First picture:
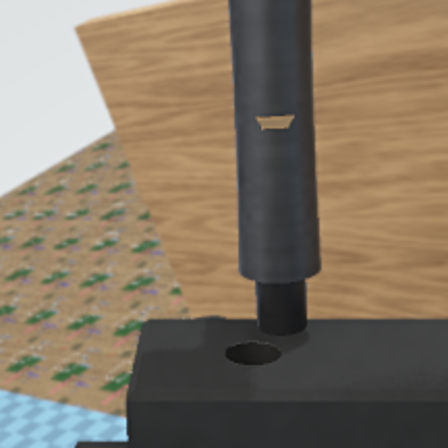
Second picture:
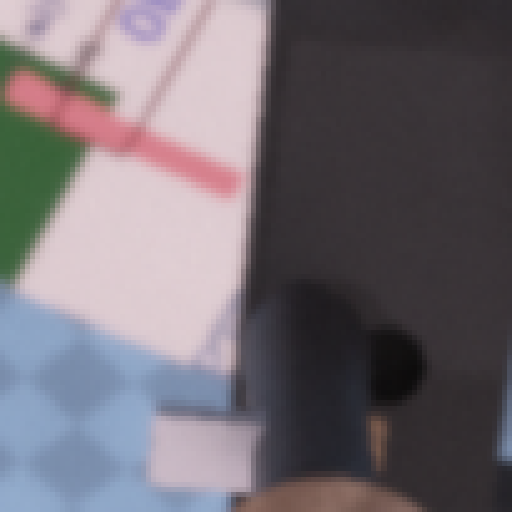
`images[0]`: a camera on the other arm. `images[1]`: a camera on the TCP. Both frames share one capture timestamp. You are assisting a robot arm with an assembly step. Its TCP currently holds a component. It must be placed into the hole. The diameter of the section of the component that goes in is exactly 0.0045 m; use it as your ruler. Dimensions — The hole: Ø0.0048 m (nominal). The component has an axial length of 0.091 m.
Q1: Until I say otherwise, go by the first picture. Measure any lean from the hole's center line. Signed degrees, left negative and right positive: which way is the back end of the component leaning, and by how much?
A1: -3.0°
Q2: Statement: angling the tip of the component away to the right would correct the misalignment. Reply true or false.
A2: false
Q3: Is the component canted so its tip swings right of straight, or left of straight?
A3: Right
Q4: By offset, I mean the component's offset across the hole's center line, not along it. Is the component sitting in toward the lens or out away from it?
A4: out
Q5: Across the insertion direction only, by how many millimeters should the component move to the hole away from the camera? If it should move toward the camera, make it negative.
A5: -5.3 mm
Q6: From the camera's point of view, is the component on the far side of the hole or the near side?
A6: The far side
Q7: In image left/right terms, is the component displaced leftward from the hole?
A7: No
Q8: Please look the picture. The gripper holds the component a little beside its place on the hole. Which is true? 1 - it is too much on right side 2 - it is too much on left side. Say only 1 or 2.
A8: 1
